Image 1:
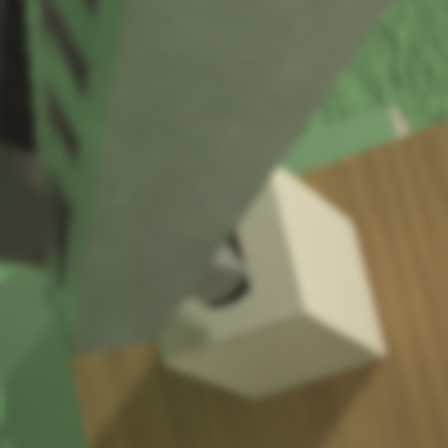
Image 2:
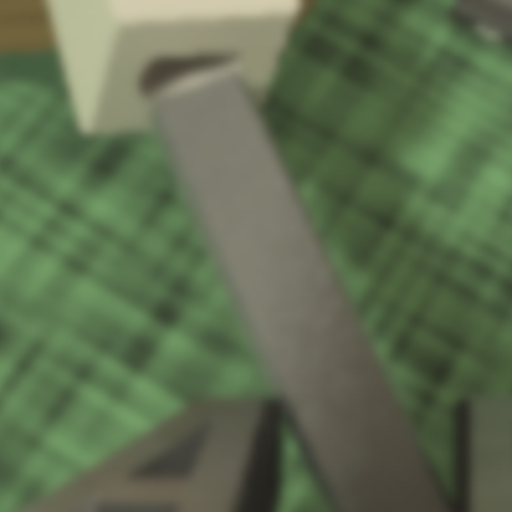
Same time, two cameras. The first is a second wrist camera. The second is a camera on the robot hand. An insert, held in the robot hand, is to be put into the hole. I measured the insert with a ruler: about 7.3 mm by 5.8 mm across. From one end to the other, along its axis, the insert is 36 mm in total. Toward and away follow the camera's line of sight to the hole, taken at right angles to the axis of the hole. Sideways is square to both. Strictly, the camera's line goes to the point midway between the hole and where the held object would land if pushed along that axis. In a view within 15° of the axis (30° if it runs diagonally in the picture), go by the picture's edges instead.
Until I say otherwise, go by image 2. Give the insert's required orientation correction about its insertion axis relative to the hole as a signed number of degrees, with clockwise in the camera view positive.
20°
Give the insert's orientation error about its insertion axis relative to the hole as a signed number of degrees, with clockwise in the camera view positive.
-20°
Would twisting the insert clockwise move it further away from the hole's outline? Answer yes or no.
No
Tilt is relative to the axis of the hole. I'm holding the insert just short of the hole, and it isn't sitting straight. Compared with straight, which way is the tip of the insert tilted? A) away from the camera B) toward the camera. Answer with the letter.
B
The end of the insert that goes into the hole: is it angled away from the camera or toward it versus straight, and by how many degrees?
Toward the camera, 3°
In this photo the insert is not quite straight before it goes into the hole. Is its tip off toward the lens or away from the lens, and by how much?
Toward the lens, 3°
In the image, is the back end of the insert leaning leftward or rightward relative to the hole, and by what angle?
Rightward, 7°
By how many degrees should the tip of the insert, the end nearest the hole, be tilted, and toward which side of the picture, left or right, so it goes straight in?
7° to the right
